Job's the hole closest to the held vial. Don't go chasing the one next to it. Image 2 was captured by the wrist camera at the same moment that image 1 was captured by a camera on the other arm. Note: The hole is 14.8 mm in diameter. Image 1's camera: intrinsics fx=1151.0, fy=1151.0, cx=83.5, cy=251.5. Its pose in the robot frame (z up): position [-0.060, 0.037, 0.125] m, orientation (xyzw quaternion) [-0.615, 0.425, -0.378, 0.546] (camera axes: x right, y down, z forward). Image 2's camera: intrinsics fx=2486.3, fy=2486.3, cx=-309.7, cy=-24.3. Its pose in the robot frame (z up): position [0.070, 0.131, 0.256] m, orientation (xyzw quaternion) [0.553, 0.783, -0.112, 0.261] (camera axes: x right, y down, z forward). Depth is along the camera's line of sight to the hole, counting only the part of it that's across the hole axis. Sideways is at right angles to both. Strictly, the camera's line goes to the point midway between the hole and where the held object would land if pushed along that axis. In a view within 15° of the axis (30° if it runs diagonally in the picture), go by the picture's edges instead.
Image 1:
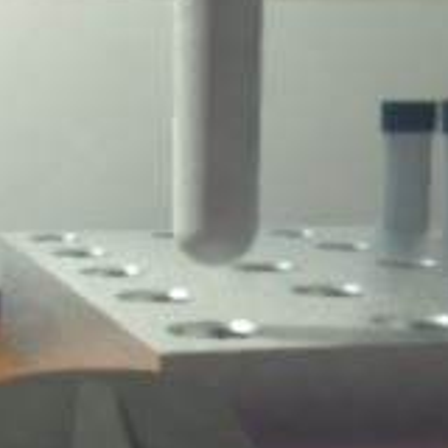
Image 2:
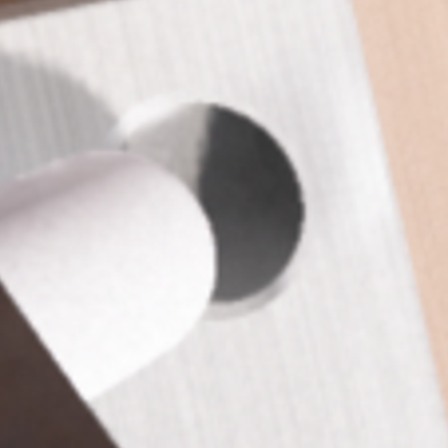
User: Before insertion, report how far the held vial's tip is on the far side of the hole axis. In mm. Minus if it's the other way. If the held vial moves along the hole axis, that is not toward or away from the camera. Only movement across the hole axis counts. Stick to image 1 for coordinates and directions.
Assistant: 0.0

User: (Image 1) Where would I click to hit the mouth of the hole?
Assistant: [215, 329]

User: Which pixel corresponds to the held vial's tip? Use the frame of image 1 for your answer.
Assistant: [214, 266]

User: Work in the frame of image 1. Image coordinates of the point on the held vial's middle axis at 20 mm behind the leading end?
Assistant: [216, 147]

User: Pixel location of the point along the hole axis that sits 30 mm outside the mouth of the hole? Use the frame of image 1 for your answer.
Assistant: [217, 151]

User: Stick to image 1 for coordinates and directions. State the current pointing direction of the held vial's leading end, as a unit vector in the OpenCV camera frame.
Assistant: [0.00, 0.99, 0.12]

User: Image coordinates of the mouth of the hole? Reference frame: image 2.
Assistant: [199, 205]

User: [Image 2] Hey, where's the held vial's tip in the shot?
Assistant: [145, 236]

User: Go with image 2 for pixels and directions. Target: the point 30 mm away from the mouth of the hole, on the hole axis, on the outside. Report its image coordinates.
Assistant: [23, 298]

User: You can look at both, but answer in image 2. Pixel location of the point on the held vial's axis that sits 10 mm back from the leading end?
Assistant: [86, 267]

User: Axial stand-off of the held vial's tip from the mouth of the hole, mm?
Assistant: 10.7 mm

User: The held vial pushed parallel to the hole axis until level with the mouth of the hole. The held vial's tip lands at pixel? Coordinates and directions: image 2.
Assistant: [202, 206]

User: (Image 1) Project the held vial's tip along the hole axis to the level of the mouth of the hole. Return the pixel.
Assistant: [214, 329]
